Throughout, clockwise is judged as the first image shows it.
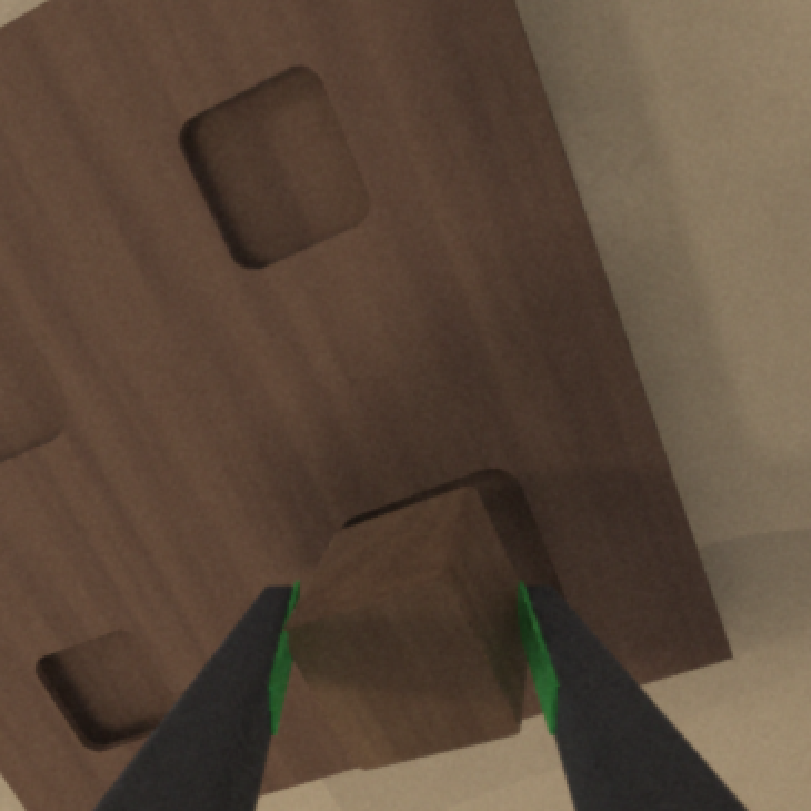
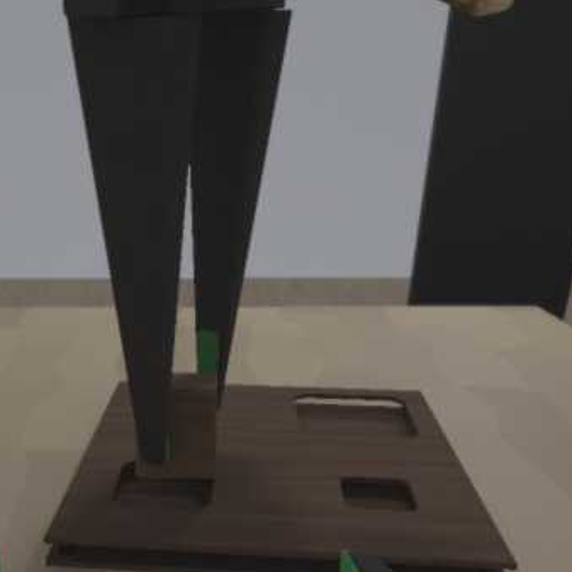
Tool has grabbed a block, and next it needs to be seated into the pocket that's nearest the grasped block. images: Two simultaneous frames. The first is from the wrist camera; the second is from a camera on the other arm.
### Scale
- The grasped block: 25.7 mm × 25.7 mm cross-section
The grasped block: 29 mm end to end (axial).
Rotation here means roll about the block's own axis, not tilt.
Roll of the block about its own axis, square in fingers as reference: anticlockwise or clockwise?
anticlockwise
